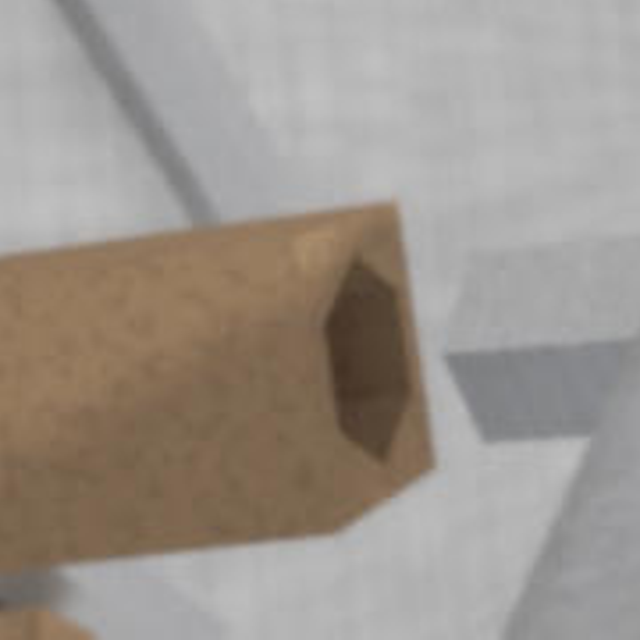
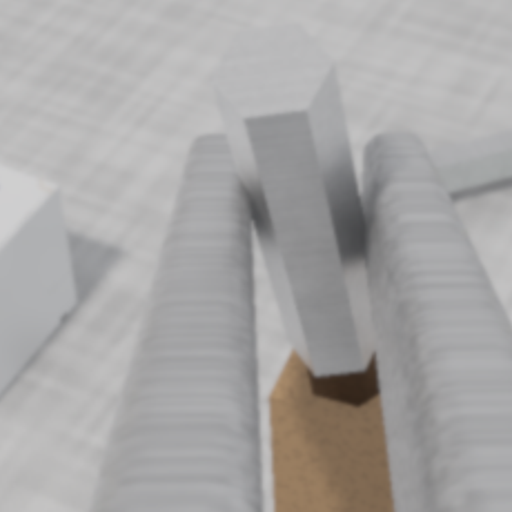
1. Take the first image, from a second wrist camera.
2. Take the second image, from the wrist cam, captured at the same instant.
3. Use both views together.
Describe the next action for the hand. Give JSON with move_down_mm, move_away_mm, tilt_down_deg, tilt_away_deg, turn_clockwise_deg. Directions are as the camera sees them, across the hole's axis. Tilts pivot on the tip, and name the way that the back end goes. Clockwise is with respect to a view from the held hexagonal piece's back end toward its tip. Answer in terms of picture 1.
{"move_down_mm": 0.0, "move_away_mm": 3.1, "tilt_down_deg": -2, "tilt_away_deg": 17, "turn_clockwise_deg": 23}
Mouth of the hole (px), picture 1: [369, 359]
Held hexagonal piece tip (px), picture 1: [509, 341]
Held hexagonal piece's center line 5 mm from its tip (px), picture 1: [591, 334]
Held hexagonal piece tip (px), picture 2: [336, 334]
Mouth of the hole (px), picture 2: [349, 371]
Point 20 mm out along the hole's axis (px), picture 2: [349, 242]
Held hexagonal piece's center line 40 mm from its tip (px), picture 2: [285, 125]
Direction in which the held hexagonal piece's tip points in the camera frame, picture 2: [0.14, 0.56, 0.82]
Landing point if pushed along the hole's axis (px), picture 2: [336, 389]
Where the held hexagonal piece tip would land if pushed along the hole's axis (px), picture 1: [344, 362]
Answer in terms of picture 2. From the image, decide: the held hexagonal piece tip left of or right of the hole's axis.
Left
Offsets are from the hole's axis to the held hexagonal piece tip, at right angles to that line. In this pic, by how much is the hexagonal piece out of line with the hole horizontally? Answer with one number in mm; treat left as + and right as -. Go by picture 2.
+1 mm
